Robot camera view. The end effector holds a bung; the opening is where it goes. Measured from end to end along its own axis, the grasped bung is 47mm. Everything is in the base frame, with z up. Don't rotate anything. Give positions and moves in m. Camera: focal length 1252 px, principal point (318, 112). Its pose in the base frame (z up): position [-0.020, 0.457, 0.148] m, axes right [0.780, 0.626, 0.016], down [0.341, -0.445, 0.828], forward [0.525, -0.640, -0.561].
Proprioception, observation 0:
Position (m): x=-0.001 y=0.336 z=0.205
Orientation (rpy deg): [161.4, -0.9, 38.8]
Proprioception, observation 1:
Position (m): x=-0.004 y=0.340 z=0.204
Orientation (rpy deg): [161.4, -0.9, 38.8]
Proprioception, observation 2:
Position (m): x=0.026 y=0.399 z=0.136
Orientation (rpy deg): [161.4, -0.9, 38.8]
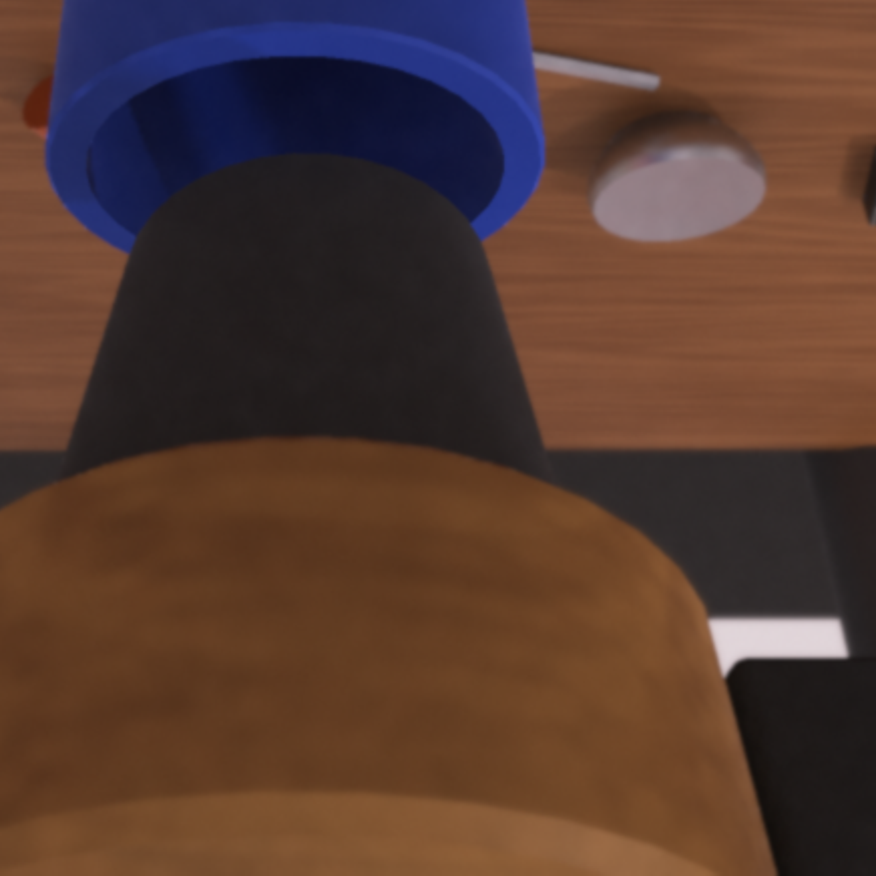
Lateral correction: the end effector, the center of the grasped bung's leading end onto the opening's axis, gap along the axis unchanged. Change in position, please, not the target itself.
x=-0.001 y=0.000 z=0.000
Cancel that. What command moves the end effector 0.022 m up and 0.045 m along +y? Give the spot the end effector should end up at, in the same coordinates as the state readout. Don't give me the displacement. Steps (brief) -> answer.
Now at x=0.026 y=0.399 z=0.136
Move by x=0.000 y=0.045 z=0.022
x: 0.026 + 0.000 = 0.026
y: 0.399 + 0.045 = 0.444
z: 0.136 + 0.022 = 0.158
=> x=0.026 y=0.444 z=0.158
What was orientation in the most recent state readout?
[161.4, -0.9, 38.8]
